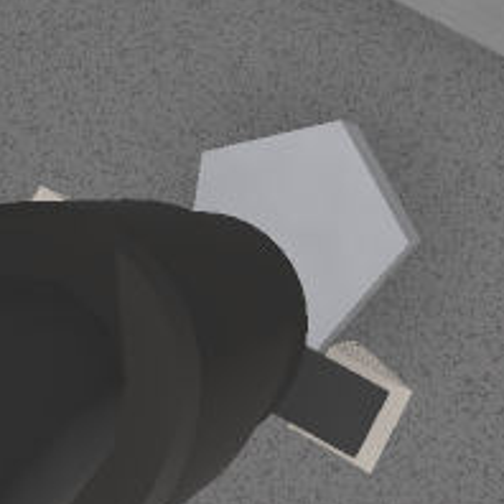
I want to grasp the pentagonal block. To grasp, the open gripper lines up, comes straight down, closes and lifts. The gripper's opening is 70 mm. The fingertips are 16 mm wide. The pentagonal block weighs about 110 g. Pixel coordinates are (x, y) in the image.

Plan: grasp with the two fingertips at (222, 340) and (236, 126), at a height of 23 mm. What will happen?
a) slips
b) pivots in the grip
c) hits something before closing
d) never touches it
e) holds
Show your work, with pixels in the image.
Way in: clear.
The fingers overlap it by 9 mm from their tips.
Width at the pads: 58 mm
Once gripped, the pads press on it about 20° from head-on.
Weight: about 110 g
Center of mass: (299, 231), 22 mm horizontally from the middle of where it's gripped
The pads can hold that.
Answer: e
